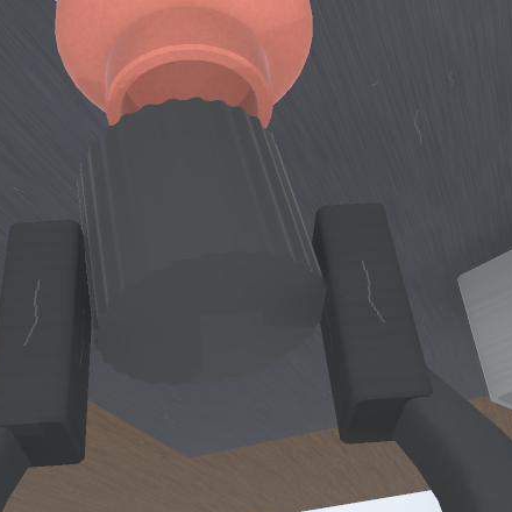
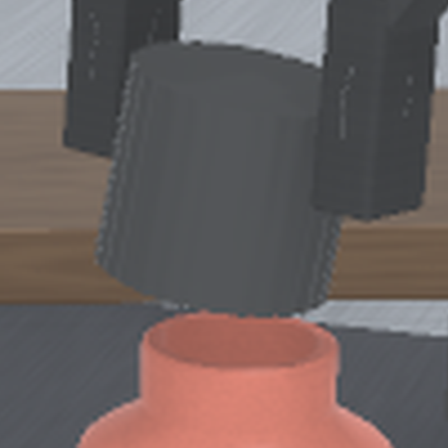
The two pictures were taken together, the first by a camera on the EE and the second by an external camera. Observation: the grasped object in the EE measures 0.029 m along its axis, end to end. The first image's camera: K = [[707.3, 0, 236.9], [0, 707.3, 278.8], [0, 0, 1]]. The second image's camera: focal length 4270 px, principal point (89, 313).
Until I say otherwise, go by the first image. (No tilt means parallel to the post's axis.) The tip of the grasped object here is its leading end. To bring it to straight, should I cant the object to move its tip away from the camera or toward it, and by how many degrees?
Tip toward the camera, 4.8°
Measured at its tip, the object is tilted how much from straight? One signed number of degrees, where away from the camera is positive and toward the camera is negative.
+4.8°
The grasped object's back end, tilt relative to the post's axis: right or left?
Right
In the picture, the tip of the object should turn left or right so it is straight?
right
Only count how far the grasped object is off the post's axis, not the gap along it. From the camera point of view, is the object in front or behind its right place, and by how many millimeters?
Behind, 5 mm
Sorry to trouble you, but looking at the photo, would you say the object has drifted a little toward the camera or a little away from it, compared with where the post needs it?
away
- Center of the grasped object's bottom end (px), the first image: (180, 179)
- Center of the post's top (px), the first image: (190, 113)
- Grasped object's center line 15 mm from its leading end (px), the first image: (196, 248)
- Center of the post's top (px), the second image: (240, 339)
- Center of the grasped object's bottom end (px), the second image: (211, 274)
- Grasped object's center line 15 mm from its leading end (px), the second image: (230, 175)
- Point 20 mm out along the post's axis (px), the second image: (244, 205)
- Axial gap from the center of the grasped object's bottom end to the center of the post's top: 0.010 m
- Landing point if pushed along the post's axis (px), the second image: (208, 343)
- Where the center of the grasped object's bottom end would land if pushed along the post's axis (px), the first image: (178, 132)
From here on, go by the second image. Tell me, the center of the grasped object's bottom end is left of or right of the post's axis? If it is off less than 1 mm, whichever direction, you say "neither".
Left
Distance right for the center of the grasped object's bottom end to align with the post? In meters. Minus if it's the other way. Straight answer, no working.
+0.004
